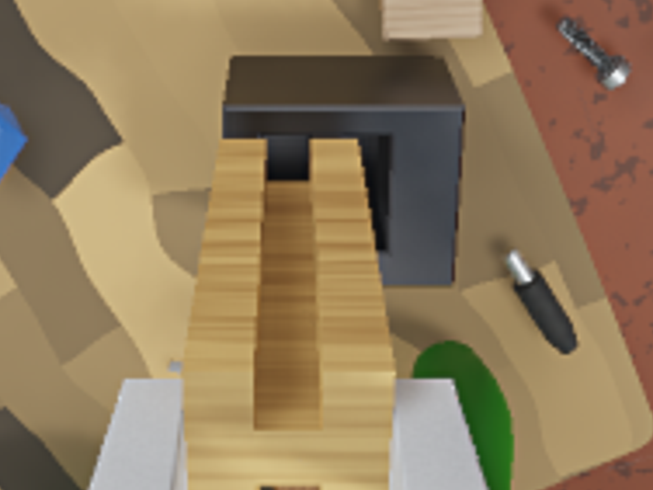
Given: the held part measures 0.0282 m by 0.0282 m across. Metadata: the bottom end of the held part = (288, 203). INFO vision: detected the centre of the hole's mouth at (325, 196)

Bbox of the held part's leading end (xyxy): [219, 139, 357, 264]
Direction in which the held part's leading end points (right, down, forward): [0.00, -0.37, 0.93]
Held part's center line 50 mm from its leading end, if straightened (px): (288, 323)
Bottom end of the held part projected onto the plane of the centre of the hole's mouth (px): (288, 159)
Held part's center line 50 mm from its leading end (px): (288, 317)

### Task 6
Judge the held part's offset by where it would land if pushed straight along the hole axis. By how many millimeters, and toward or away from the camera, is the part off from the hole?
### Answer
9.6 mm toward the camera.

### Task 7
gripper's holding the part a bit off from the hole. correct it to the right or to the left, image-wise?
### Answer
to the right

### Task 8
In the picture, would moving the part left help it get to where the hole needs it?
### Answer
No
